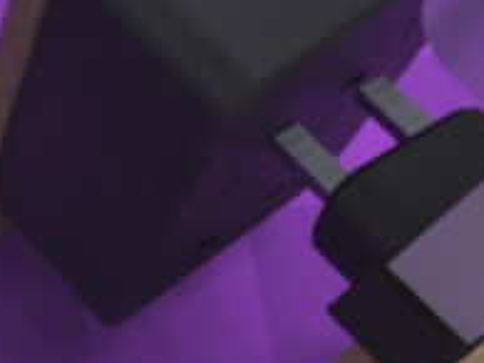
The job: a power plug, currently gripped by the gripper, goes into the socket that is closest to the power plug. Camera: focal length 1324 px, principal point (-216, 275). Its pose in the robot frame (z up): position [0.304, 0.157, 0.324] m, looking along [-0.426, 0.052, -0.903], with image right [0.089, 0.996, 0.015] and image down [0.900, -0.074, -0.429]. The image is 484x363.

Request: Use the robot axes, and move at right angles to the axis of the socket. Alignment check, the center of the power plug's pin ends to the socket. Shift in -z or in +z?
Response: -z
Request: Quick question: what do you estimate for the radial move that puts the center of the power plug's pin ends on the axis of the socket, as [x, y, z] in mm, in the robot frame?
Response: [-0.2, 0.3, -1.2]
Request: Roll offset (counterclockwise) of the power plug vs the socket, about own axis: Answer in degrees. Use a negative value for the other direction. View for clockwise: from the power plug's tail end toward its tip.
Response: 1
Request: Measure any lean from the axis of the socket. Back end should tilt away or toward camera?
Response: away
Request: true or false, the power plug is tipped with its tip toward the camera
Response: false
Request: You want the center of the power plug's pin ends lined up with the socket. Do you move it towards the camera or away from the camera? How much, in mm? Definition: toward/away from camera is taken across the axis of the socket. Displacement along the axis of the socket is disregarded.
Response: Hard to tell from this view: probably between 1.0 mm towards and 11.0 mm away. I'd look again from closer, or from another side.
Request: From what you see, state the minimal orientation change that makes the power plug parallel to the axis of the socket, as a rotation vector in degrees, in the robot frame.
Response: [-3, 5, 5]
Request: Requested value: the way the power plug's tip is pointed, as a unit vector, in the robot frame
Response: [-0.90, -0.43, -0.11]
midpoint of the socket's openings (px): (317, 107)
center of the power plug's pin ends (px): (324, 110)
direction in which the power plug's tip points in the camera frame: [-0.51, -0.73, 0.46]
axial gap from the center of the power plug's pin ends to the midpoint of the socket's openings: 1.5 mm
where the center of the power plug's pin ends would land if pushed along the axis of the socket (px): (318, 104)
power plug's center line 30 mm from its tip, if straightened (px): (436, 216)
